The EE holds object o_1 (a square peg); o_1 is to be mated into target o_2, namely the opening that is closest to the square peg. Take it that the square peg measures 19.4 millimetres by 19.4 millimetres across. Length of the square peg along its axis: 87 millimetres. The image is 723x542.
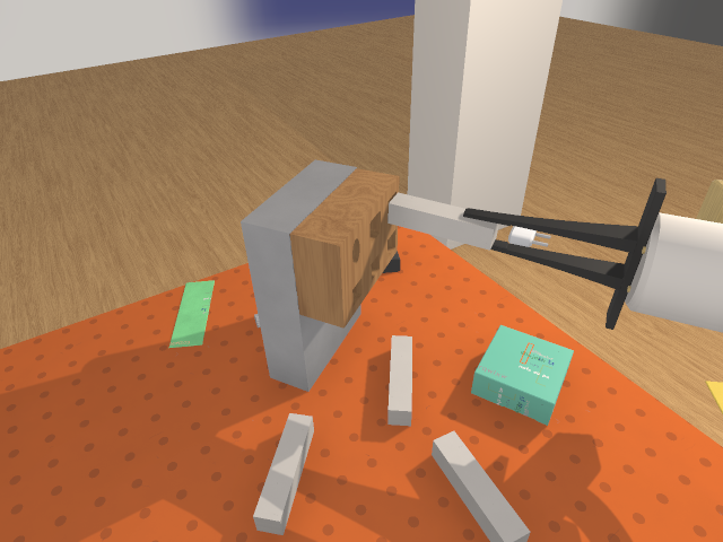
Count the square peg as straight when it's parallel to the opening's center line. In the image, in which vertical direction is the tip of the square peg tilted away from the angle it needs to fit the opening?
Up
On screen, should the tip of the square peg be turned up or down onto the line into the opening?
down
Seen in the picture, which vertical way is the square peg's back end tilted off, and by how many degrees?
Down, 2°
